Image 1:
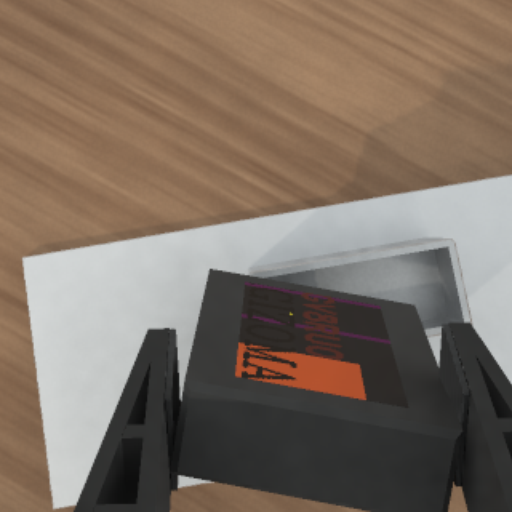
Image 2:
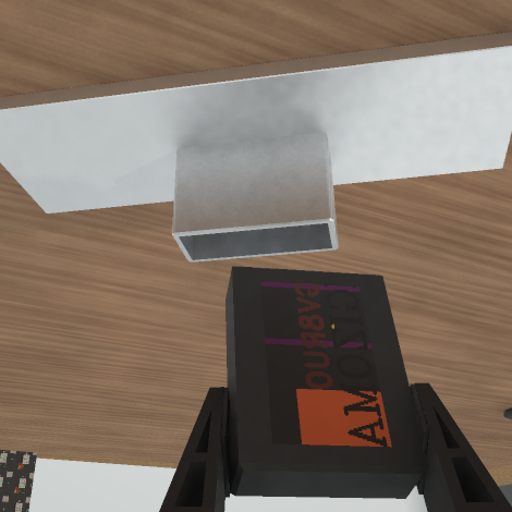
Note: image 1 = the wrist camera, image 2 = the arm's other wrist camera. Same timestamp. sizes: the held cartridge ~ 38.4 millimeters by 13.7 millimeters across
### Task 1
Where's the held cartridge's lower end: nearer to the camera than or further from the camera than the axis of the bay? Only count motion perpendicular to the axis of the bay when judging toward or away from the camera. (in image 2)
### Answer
nearer

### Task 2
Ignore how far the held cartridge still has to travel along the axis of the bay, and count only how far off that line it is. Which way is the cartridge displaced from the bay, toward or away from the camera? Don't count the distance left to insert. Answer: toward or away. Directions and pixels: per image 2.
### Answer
toward

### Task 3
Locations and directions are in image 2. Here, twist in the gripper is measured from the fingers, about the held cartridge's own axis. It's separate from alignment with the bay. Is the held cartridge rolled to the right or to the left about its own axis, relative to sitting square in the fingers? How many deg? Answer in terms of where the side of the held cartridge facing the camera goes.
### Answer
right, 11 degrees

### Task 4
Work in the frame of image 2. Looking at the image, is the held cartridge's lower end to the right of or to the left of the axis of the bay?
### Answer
right

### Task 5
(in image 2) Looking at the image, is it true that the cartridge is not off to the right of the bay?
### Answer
No

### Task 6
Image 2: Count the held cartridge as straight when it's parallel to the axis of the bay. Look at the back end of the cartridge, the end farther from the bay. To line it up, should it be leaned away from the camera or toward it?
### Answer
Away

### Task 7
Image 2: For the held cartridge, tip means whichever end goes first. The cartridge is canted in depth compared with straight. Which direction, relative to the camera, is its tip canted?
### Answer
Away from the camera

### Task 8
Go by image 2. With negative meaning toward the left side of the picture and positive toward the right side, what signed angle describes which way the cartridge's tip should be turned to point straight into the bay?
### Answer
+3°

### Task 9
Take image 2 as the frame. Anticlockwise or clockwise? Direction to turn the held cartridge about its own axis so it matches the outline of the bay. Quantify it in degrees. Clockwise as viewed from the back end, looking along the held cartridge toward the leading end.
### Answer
anticlockwise, 19 degrees
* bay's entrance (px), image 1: (358, 300)
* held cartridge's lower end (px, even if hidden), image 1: (305, 320)
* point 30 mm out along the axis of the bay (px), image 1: (379, 312)
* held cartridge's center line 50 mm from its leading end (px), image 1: (314, 451)
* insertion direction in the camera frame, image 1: [0.03, 0.20, 0.98]
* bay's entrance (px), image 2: (256, 242)
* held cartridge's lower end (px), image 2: (302, 285)
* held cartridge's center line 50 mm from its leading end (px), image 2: (327, 478)
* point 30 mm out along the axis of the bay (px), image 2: (258, 351)
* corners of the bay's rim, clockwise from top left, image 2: (178, 236), (327, 223), (332, 248), (192, 260)
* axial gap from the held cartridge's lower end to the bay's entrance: 13.7 mm
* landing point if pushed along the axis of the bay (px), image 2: (300, 237)
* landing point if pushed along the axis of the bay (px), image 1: (301, 314)

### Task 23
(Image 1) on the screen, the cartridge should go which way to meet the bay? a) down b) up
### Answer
b

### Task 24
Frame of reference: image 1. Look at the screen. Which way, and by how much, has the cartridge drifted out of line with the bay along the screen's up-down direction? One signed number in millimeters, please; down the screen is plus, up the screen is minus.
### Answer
+2.7 mm
